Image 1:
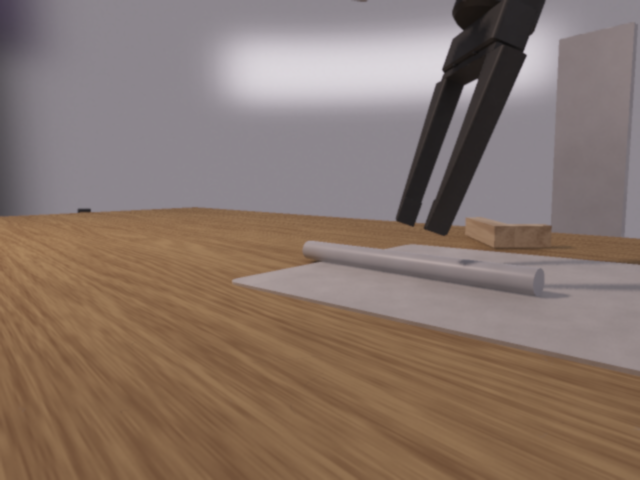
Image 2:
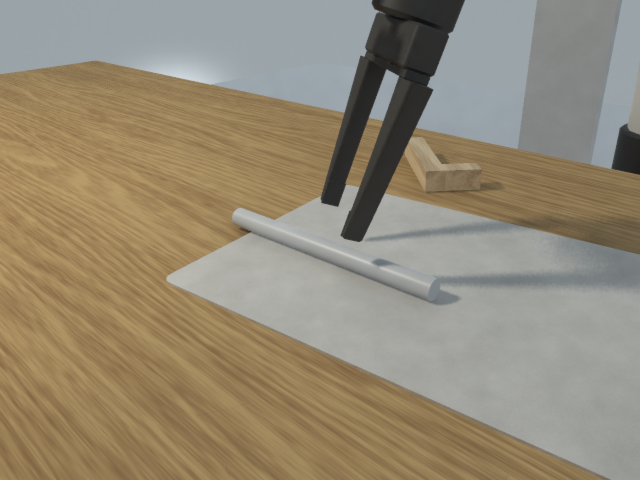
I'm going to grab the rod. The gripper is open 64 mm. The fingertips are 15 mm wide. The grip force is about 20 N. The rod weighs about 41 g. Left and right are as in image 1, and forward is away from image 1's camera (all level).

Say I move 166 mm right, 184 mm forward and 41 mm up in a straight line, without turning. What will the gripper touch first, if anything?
Nothing
